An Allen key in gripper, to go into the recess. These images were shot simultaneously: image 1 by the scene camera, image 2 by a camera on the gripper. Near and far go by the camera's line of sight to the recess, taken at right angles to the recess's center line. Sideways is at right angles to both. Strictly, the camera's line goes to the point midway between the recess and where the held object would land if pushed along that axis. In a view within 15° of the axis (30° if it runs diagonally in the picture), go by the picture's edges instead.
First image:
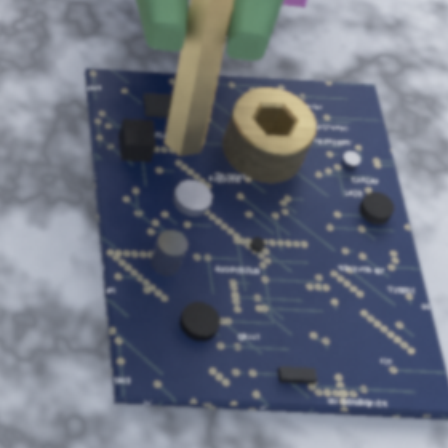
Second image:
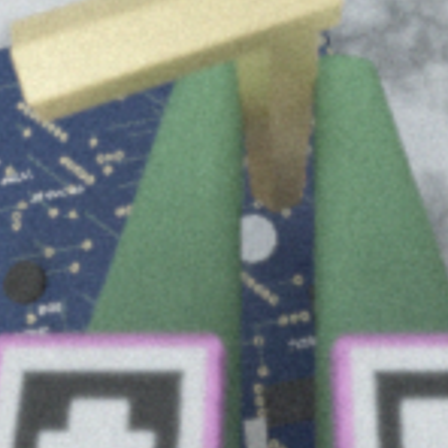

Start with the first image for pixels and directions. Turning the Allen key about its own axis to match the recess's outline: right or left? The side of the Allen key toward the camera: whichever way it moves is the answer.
Left
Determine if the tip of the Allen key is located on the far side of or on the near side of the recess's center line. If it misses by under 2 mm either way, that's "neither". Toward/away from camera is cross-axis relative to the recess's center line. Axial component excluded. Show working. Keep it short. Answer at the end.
The first image: tip at (184, 141), recess at (275, 119)
The second image: tip at (278, 186), recess at (146, 348)
Let g be the gap along the axis, d the offset away from the first image's camera, and s the offset to the right in the first image
s ≈ -15.8 mm
In the first image it looks -11.5 mm out along the axis: 0.65 g + 0.76 d + 0.03 s = -11.5
In the second image it looks -26.9 mm across the axis (down is positive): 1.0 d + 0.07 s = -26.9
Solving: g = 13.2 mm, d = -25.8 mm
=> Near side
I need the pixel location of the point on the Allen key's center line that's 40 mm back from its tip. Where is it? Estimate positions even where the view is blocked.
(209, 13)
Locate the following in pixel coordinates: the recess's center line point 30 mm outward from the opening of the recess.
(312, 31)
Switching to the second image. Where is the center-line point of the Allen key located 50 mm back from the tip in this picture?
(278, 49)
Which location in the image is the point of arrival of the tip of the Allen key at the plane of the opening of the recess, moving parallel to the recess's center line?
(285, 206)
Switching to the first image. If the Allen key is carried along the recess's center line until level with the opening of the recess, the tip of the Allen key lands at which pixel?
(171, 177)
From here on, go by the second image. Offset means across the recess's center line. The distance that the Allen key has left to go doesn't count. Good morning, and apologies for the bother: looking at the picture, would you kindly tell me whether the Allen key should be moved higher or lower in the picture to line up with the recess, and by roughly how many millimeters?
Lower, by 21.1 mm
